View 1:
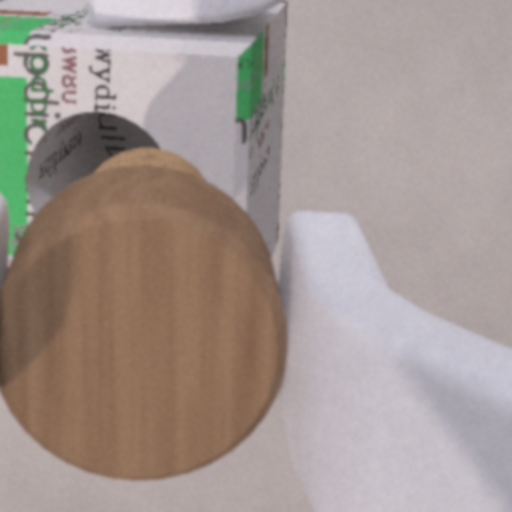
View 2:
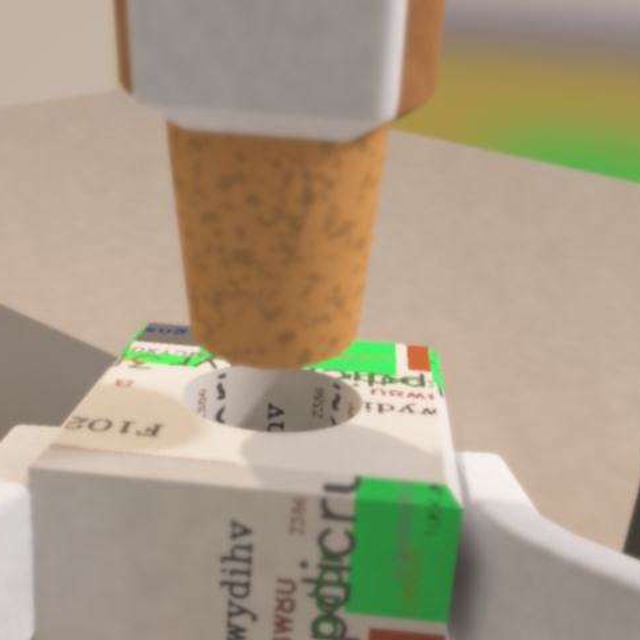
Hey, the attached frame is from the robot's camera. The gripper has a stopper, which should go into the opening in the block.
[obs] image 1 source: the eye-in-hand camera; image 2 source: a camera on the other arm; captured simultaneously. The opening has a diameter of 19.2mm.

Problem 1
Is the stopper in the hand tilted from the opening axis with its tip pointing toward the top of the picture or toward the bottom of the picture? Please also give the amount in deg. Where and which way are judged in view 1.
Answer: up, 1°

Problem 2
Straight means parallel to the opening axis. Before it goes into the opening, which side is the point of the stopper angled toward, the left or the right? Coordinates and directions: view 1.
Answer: It's angled toward the left.

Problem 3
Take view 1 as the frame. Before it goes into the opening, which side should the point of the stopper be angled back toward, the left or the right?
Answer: It should be angled back toward the right.

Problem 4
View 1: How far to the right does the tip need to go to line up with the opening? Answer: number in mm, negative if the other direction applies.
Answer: -8.7

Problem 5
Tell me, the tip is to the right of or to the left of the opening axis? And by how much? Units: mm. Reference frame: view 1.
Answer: right, 8.7 mm

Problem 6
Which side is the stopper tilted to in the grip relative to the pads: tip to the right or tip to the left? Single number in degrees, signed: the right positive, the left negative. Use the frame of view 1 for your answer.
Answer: 0
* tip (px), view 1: (147, 213)
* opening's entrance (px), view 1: (99, 186)
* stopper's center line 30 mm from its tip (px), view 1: (140, 326)
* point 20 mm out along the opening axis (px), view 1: (49, 238)
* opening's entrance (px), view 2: (272, 395)
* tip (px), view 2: (274, 325)
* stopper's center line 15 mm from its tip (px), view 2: (277, 171)
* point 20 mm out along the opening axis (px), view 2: (283, 208)
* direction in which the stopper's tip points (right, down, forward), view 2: [-0.03, 0.85, 0.52]
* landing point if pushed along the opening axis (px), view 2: (268, 428)
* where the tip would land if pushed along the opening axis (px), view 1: (166, 187)
